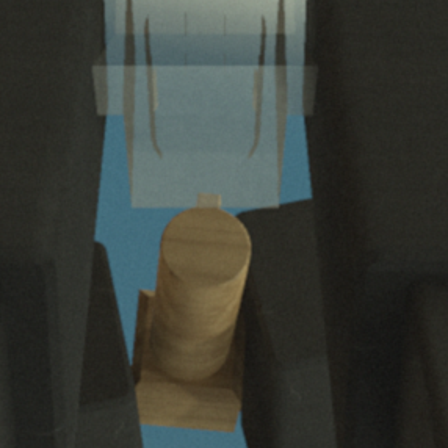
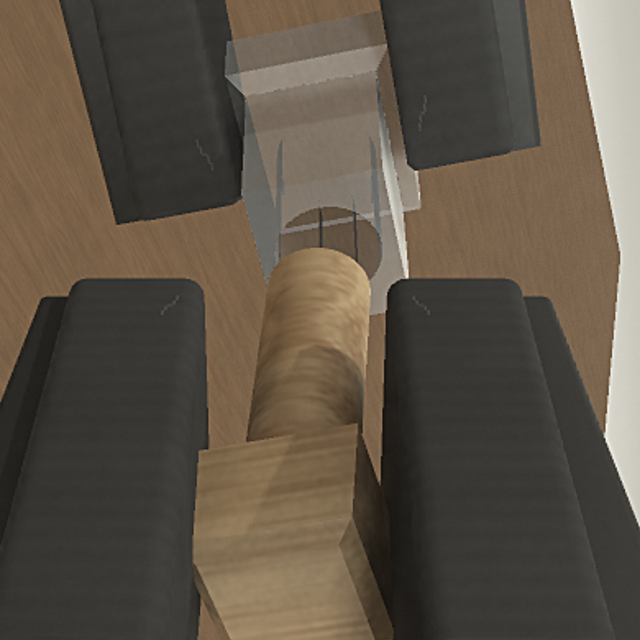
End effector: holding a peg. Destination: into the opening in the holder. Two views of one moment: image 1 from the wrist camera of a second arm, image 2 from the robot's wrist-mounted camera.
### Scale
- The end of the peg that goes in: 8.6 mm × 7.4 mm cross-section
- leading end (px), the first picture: (205, 246)
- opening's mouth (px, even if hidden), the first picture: (205, 129)
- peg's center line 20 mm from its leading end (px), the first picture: (190, 338)
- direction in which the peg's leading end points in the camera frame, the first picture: [0.07, -0.53, -0.85]
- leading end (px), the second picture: (319, 289)
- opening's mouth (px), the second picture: (328, 252)
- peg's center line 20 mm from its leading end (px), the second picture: (300, 478)
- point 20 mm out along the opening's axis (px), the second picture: (332, 415)
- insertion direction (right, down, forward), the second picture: [0.01, -0.67, 0.75]
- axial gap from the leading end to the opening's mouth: 11.2 mm
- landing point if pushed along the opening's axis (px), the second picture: (317, 203)
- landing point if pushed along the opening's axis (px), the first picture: (205, 182)
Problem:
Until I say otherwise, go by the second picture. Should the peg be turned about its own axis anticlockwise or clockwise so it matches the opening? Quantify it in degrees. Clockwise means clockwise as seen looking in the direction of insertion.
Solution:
4.1° clockwise
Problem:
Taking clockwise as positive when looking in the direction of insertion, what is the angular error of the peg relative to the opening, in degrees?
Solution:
-4.1°
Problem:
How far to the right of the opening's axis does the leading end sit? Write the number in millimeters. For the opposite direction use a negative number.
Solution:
-0.8
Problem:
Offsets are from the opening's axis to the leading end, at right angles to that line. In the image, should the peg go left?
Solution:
No
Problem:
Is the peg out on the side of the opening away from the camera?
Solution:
No
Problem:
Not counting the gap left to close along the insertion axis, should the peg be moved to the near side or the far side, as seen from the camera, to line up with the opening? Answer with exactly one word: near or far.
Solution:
far
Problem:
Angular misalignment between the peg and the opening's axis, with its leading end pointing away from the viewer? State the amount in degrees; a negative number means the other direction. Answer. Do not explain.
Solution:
-0.8
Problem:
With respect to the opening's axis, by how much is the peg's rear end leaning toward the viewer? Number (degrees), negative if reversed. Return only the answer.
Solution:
-0.8
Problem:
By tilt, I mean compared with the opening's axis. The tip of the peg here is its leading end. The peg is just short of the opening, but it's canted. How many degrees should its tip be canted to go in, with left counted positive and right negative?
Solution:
+3.9°
